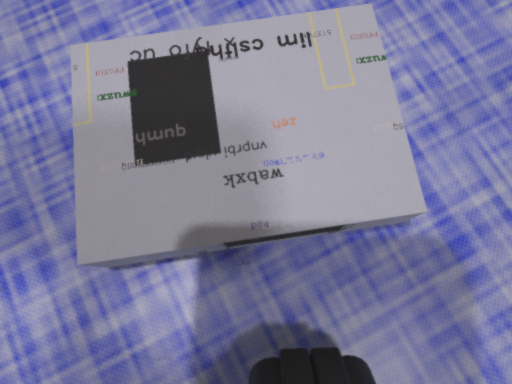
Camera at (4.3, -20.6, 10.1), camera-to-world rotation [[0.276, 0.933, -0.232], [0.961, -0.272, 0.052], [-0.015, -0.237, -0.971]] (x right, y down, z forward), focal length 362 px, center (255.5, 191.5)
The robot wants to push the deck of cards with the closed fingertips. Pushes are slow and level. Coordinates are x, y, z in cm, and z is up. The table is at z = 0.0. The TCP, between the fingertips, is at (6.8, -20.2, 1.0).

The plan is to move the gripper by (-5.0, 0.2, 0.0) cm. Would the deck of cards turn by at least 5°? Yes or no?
No
